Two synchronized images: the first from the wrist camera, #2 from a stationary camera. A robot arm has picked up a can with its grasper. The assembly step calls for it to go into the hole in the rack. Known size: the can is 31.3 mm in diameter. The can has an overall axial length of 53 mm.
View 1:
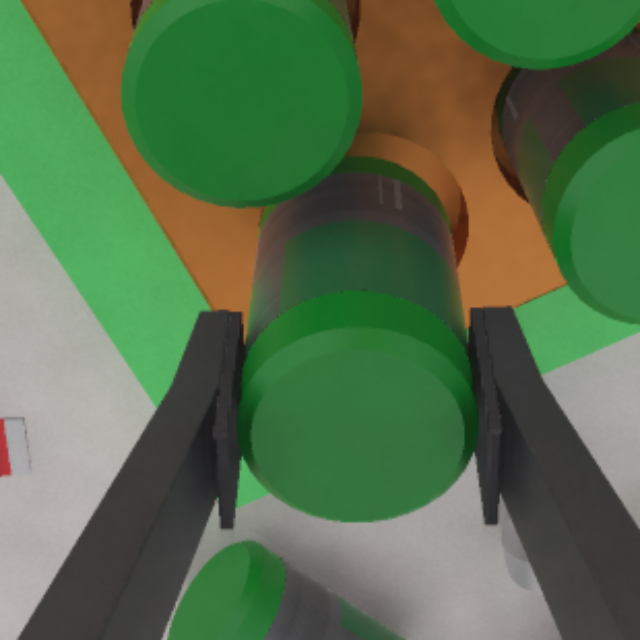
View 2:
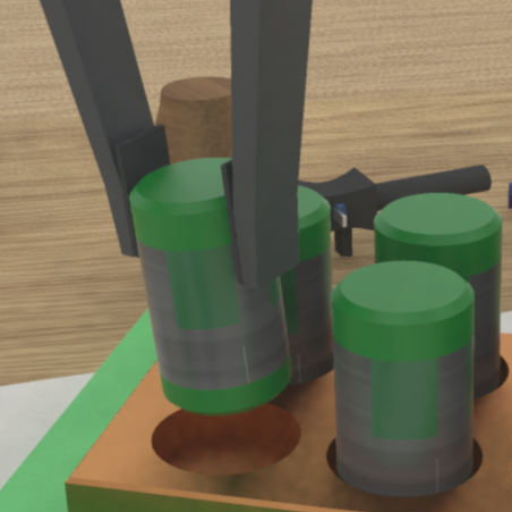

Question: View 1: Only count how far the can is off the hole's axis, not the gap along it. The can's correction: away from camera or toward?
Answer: Away from the camera.
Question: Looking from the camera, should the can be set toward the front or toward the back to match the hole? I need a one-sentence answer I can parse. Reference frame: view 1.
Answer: It should be set toward the back.
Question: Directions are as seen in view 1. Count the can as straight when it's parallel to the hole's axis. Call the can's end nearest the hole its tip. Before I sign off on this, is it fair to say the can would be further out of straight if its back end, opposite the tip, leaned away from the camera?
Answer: Yes
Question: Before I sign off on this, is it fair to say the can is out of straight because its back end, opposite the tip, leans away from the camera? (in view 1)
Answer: Yes
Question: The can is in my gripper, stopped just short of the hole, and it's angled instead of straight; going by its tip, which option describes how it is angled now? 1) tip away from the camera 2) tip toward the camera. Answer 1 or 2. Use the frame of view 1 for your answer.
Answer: 2
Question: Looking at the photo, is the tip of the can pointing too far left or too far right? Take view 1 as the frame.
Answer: It's pointing too far right.
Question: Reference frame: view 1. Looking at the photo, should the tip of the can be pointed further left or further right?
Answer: It should be pointed further left.
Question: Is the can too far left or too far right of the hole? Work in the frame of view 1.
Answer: left
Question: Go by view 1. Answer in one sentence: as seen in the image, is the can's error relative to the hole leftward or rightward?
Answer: Its error is leftward.
